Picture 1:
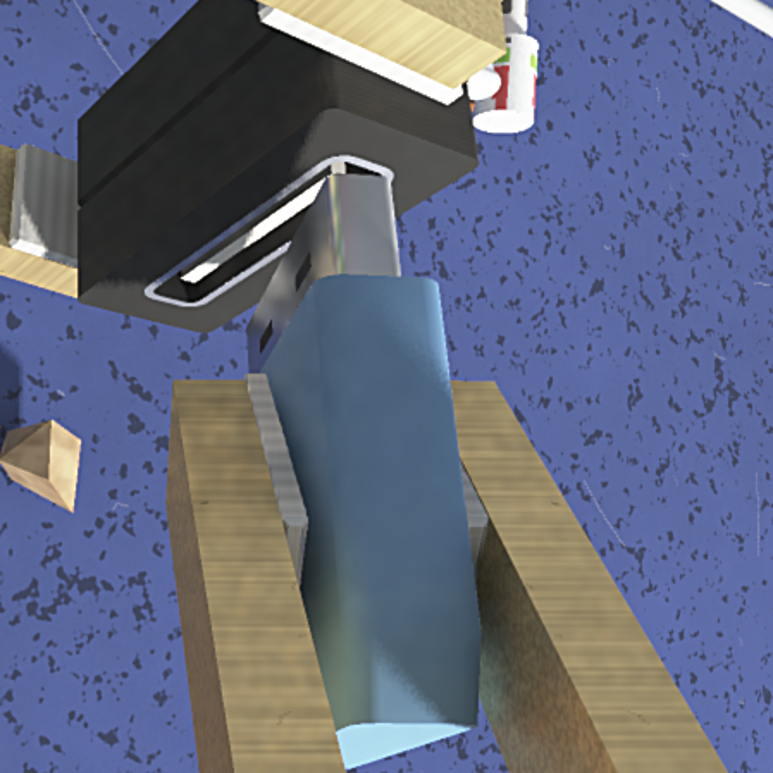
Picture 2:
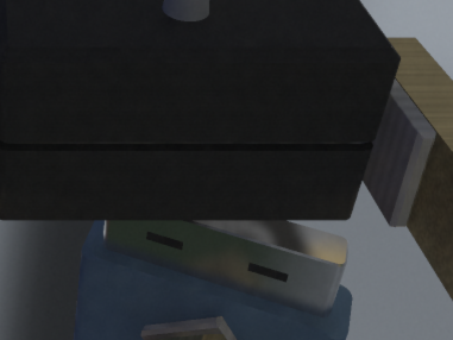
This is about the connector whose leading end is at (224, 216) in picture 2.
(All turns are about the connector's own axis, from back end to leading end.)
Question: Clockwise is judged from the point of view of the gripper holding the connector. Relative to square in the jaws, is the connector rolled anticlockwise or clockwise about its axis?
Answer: clockwise
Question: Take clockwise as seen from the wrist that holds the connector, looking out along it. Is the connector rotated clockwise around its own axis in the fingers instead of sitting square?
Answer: yes
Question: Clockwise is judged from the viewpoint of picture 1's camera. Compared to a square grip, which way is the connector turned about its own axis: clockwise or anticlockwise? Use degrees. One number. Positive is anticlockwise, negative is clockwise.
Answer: -4
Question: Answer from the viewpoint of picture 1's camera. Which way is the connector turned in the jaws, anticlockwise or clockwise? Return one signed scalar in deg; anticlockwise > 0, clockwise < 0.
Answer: -4
